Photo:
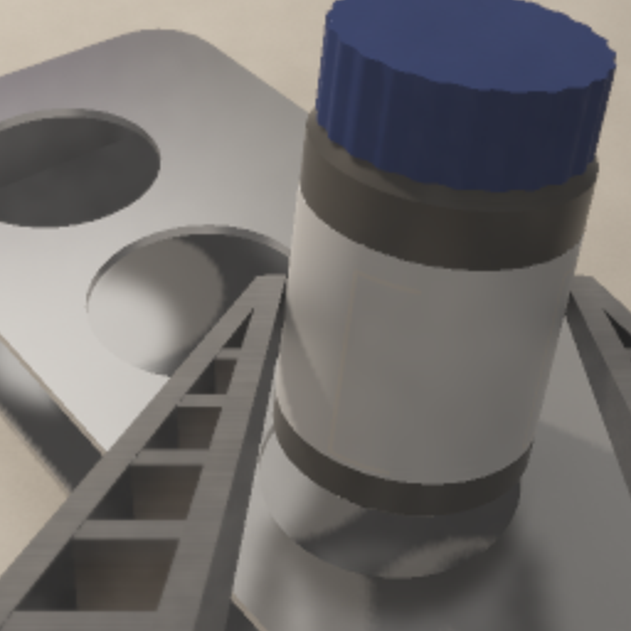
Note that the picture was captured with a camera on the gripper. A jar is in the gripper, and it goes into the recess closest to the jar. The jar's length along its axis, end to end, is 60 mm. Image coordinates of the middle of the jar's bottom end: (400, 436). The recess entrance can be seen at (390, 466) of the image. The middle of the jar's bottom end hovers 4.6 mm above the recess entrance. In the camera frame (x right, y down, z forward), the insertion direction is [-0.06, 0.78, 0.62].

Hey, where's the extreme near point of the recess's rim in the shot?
(379, 577)
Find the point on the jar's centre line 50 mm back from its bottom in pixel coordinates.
(457, 112)
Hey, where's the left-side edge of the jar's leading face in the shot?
(287, 419)
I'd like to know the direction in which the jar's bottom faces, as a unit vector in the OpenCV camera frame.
[-0.13, 0.87, 0.48]
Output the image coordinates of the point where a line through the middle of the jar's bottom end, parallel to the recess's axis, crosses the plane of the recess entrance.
(398, 458)
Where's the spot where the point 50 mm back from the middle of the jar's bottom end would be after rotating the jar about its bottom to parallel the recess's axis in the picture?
(429, 145)
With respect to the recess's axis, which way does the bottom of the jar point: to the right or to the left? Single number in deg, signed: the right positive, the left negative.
-4
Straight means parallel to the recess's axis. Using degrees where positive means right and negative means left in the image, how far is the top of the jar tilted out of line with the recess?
4°
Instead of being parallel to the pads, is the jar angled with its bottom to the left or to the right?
Left
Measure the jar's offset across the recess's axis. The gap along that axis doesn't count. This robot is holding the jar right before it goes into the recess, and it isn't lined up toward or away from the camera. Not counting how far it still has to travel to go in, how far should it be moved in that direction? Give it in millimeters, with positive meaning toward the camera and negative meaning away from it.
+1.7 mm
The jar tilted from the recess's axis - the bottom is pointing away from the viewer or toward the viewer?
Toward
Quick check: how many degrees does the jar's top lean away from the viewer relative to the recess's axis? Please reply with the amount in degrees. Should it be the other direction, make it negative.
10
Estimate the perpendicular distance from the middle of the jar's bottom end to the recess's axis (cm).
0.19 cm
